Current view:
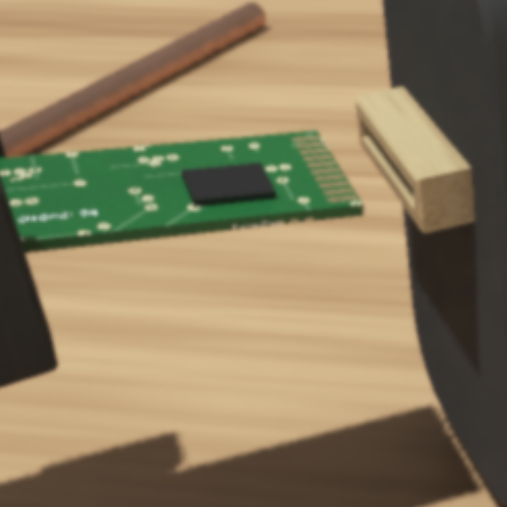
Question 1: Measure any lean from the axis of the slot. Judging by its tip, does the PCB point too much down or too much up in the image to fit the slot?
down

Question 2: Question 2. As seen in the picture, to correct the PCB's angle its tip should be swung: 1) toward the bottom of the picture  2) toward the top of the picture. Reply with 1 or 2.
2

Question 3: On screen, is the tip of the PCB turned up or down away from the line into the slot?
down

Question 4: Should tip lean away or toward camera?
toward

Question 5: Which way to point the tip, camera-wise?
Toward the camera.

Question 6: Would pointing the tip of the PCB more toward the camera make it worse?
No
